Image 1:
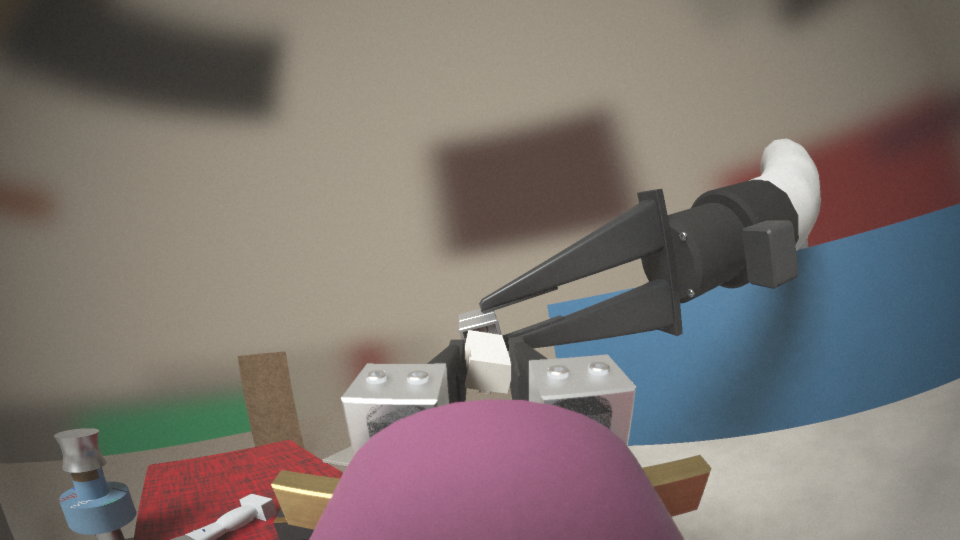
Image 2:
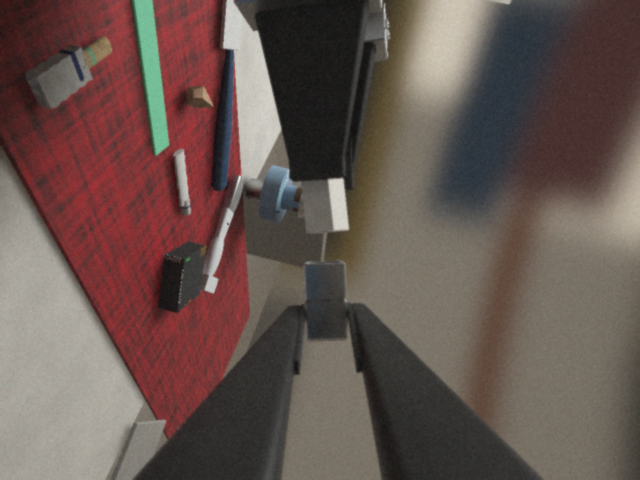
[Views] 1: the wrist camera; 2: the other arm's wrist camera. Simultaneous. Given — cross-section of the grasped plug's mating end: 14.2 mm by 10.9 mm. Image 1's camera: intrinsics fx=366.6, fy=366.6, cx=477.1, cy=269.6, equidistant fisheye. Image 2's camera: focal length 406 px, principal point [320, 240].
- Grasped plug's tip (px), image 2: [328, 232]
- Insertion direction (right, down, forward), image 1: [-0.05, -0.14, 0.99]
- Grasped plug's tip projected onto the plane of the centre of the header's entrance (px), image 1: [481, 336]
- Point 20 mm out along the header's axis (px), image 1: [485, 356]

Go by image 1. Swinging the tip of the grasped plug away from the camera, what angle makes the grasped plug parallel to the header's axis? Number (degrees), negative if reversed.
4

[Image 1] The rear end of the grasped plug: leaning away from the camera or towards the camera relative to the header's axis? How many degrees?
4° away
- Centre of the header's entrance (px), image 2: [324, 262]

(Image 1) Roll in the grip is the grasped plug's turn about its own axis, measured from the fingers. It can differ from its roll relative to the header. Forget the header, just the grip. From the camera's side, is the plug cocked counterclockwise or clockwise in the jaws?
clockwise

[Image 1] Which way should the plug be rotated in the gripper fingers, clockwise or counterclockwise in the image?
Counterclockwise
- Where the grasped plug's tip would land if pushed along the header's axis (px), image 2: [329, 262]
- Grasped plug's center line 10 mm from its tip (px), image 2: [325, 205]
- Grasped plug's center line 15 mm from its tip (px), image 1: [485, 360]
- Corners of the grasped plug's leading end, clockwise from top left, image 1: [468, 329], [501, 334], [496, 358], [463, 353]

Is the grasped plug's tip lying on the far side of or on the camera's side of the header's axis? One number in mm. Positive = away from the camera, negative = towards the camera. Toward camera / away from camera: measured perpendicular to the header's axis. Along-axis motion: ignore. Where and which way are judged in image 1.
-1.9

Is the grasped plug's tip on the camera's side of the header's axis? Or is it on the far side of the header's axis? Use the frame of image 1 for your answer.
Camera's side
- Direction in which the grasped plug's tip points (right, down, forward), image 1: [-0.07, -0.21, 0.98]
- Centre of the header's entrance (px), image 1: [482, 339]
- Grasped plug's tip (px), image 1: [482, 344]

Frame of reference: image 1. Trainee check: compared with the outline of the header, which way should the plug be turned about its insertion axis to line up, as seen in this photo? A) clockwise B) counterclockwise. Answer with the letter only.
B

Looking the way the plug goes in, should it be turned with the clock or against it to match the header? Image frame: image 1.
Against it

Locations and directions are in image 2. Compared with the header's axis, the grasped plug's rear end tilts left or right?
Left

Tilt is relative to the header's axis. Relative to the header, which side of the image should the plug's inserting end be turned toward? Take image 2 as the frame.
Left
